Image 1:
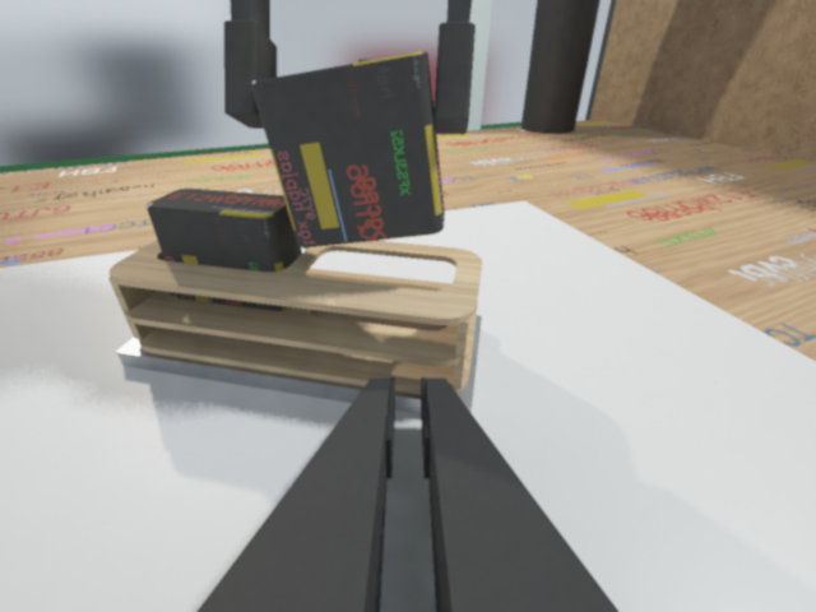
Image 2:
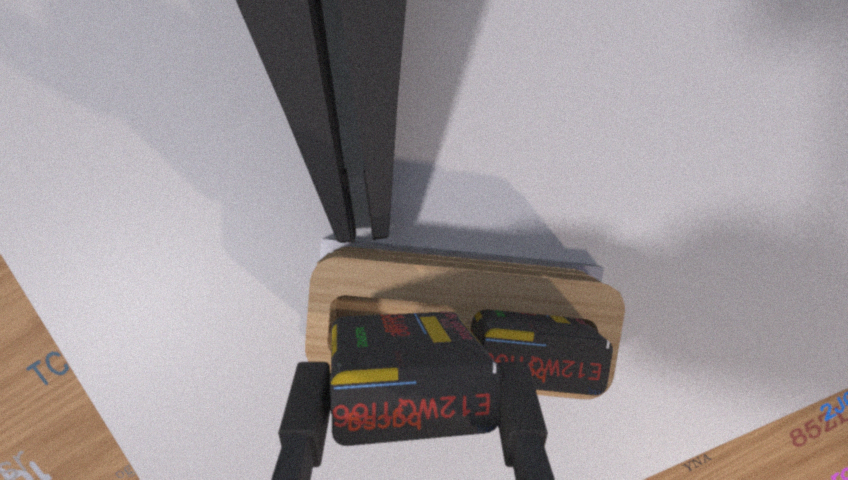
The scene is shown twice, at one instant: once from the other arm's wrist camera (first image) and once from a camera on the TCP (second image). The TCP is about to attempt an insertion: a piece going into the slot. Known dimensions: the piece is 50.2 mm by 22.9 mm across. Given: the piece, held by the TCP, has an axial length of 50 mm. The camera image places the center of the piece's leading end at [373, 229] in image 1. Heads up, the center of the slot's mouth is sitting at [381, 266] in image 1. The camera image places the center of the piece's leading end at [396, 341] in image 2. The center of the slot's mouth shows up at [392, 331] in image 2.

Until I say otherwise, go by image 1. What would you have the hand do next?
Swing the piece's back end 9 degrees right and 4 degrees toward the camera, pivoting on its leading end. Roll it 6 degrees clockwise, as seen from its back end. Shift the piece 2 mm right. Then slide it straight in.
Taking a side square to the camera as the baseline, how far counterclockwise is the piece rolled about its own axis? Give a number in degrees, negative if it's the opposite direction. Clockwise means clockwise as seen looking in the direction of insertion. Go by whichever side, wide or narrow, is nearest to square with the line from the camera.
-14
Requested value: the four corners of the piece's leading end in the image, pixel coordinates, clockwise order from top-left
[316, 226], [444, 212], [442, 234], [297, 248]
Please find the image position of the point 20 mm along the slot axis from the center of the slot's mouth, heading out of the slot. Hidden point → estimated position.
[379, 214]
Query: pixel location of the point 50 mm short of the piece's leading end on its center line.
[340, 67]
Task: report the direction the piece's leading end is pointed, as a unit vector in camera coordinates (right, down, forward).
[0.15, 0.86, 0.49]
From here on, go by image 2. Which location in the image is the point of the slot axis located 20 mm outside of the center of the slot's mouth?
[390, 347]
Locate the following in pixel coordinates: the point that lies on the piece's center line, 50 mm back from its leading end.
[418, 404]
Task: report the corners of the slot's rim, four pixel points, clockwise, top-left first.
[330, 293], [459, 306], [452, 367], [325, 355]
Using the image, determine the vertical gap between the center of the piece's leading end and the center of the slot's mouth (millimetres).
14 mm
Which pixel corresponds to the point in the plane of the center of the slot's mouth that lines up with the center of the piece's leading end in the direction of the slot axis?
[397, 329]
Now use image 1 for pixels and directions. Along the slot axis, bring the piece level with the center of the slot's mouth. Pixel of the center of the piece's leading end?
[374, 266]
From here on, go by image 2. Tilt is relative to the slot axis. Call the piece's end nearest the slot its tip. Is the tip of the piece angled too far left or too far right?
Too far left
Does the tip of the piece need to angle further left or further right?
Further right
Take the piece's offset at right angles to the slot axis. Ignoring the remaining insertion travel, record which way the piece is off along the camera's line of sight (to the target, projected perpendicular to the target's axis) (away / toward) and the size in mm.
Toward, 1 mm
